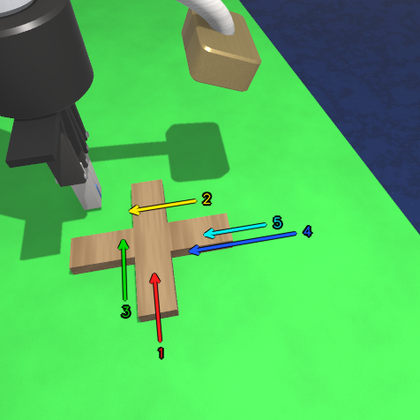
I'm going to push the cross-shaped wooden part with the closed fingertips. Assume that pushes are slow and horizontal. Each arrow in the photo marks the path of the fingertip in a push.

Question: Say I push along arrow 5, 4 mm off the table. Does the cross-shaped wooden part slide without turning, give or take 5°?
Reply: Yes.

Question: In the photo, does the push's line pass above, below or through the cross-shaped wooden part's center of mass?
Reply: Through it

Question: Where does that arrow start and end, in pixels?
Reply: From (265, 224) to (205, 234)
